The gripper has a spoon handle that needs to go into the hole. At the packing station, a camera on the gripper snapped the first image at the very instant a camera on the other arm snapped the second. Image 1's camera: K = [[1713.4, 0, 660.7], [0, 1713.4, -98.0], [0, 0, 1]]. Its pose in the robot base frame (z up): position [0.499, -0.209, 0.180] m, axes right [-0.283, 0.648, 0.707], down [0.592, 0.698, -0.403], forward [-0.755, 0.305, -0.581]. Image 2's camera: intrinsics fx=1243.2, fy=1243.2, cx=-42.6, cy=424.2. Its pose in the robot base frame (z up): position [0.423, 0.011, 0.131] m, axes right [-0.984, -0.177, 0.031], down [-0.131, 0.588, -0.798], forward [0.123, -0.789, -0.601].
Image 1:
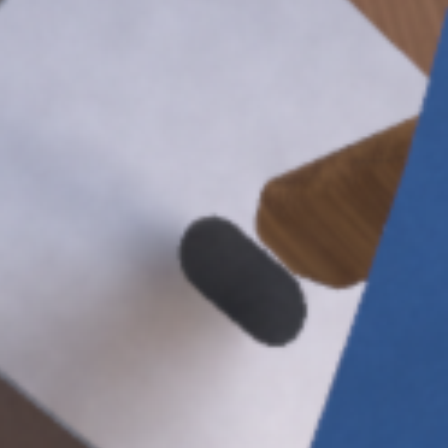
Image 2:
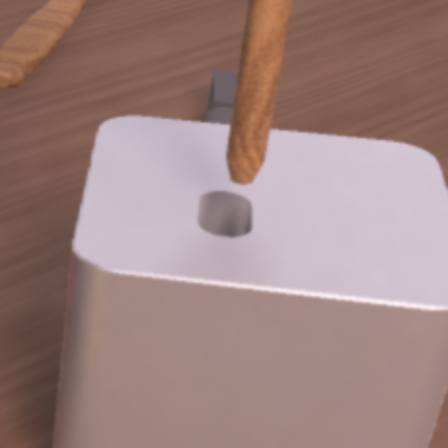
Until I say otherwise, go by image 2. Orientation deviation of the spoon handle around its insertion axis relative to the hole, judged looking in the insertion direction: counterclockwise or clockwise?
clockwise
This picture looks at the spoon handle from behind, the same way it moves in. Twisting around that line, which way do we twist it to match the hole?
Counterclockwise.
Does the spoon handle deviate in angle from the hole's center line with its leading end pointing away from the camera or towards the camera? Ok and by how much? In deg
away, 3°
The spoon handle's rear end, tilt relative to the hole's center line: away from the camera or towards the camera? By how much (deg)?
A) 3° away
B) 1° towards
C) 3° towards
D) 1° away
C
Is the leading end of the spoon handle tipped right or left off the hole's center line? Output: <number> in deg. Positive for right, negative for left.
1
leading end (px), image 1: [284, 243]
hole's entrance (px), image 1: [244, 281]
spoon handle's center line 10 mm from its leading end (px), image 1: [352, 216]
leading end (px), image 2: [242, 172]
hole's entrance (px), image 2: [225, 213]
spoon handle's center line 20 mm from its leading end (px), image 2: [263, 40]
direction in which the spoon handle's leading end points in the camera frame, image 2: [0.00, 0.77, 0.63]
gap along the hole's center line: 6.4 mm
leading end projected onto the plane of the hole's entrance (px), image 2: [235, 211]
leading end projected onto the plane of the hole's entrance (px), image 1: [245, 263]
